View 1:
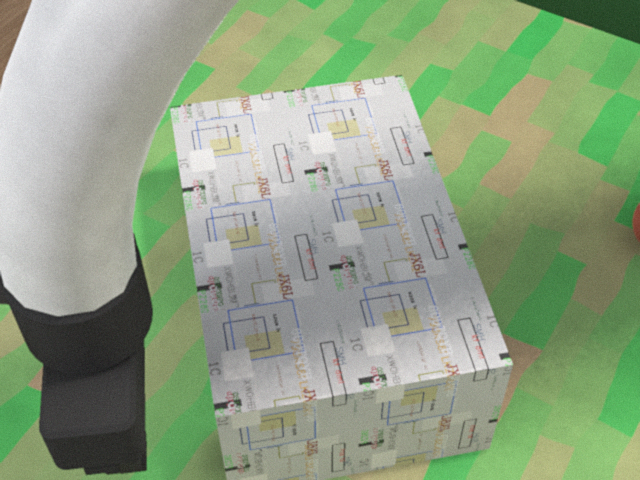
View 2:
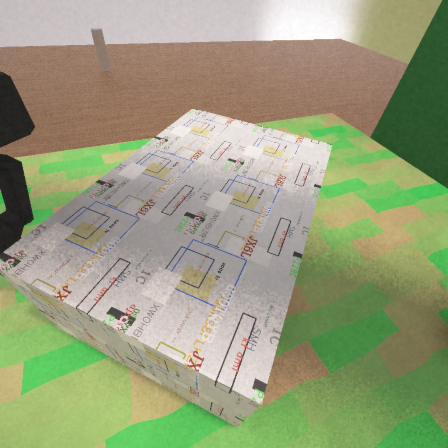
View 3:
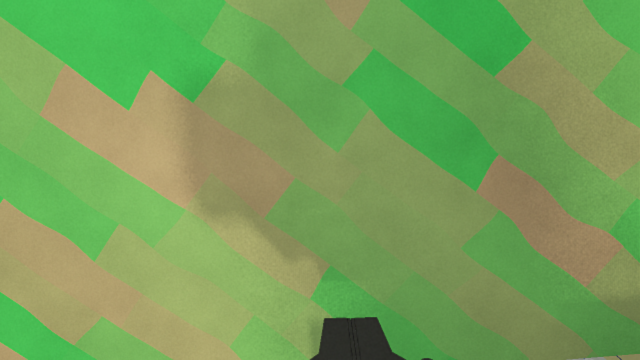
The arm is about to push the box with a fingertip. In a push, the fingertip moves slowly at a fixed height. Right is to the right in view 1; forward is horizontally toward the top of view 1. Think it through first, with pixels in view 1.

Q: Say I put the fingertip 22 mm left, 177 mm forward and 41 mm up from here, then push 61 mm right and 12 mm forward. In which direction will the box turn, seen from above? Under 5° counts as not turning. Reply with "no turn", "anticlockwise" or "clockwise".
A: Center of mass: (322, 269)
Path: (122, 149) to (226, 134)
Looking along the push, its line passes 89 mm left of the center of mass.
Pushing on the left turns it clockwise.
Answer: clockwise
